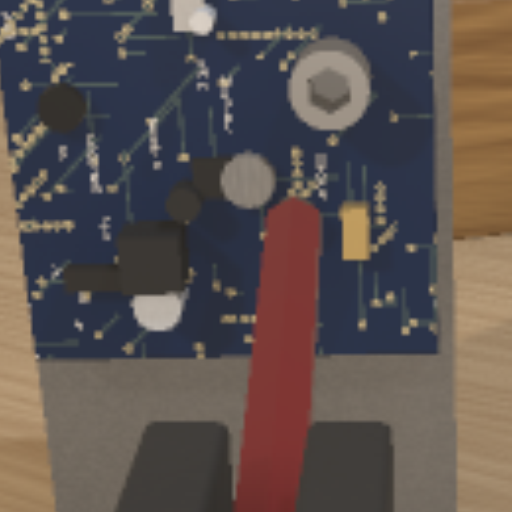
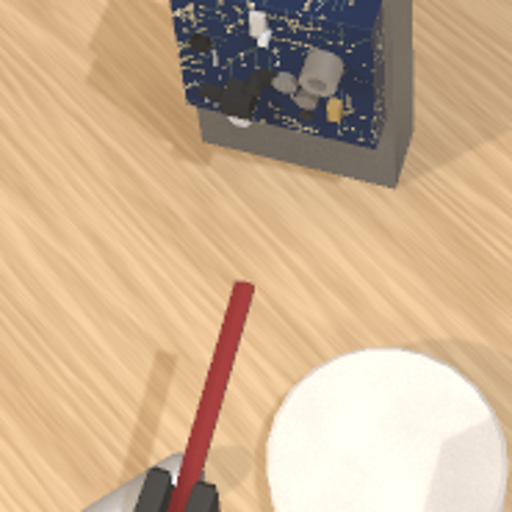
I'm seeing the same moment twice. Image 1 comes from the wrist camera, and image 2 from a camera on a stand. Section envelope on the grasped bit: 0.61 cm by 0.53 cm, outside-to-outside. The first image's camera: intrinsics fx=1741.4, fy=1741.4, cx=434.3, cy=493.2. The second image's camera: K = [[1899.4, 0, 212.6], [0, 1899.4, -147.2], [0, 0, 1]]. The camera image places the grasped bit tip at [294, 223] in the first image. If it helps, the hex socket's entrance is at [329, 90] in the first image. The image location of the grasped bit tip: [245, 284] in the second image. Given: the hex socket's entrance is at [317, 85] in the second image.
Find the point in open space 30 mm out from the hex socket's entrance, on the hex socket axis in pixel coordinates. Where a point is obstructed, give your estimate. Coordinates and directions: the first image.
[316, 147]
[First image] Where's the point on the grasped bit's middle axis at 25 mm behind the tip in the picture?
[285, 336]
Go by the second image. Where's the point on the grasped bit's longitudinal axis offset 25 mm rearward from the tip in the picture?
[219, 373]
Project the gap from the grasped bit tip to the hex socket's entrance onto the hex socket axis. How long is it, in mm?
66.9 mm
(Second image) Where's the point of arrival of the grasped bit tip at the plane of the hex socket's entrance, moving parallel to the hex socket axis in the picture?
[317, 81]
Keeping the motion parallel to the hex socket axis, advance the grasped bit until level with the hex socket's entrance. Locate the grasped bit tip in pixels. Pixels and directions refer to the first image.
[328, 77]
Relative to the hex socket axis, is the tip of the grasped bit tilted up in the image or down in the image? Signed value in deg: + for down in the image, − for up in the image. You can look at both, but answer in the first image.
-7
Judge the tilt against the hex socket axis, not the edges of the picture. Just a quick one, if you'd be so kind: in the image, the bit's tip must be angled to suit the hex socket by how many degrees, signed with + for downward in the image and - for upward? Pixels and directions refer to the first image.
+7°
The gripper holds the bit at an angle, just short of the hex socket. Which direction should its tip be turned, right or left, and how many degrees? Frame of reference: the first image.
Right, 2 degrees
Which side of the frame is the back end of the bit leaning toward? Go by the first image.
Right
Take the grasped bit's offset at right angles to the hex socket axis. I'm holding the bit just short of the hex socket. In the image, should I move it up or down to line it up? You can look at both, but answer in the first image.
down
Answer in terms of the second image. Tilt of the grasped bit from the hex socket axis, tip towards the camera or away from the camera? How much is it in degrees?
6° towards
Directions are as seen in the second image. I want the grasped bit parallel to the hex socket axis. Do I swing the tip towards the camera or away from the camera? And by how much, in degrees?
6° away
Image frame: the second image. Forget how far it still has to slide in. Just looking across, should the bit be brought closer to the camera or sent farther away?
farther away
